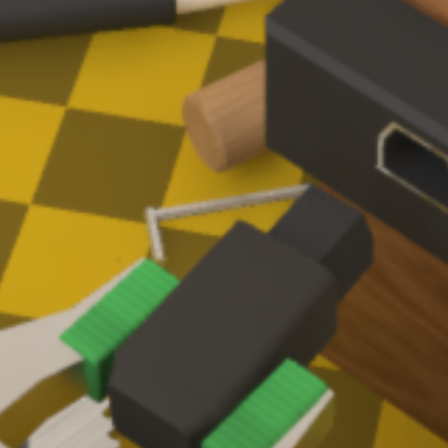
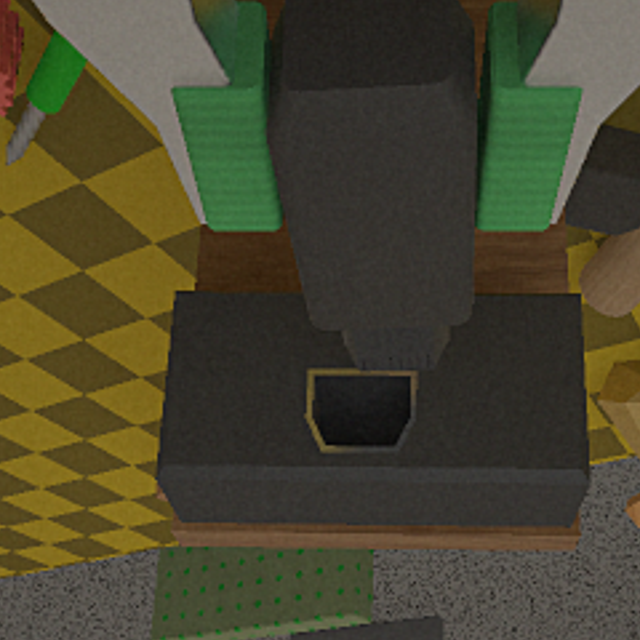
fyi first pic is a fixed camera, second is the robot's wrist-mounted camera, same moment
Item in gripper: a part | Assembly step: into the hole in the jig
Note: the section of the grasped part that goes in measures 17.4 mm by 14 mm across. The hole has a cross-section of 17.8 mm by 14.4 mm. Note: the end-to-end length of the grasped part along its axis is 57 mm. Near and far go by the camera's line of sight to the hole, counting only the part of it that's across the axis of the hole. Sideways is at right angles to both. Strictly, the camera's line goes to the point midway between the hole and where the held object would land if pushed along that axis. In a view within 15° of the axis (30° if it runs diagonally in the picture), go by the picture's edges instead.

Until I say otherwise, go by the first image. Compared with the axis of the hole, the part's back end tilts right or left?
right

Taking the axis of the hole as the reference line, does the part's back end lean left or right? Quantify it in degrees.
right, 3 degrees

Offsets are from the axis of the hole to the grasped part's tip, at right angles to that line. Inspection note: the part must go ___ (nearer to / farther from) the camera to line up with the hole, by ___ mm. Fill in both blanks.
Nearer to, 7.1 mm

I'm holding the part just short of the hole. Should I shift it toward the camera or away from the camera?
I should shift it toward the camera.

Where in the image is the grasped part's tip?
x=337, y=219

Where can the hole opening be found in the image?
x=418, y=166

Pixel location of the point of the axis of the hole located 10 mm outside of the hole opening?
x=387, y=197

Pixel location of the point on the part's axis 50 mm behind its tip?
x=174, y=403

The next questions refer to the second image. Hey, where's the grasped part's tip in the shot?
x=396, y=334

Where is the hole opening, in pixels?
x=361, y=410

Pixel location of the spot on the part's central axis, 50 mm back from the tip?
x=372, y=87

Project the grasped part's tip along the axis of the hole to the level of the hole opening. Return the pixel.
x=397, y=386

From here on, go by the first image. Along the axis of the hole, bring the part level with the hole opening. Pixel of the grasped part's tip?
x=391, y=165
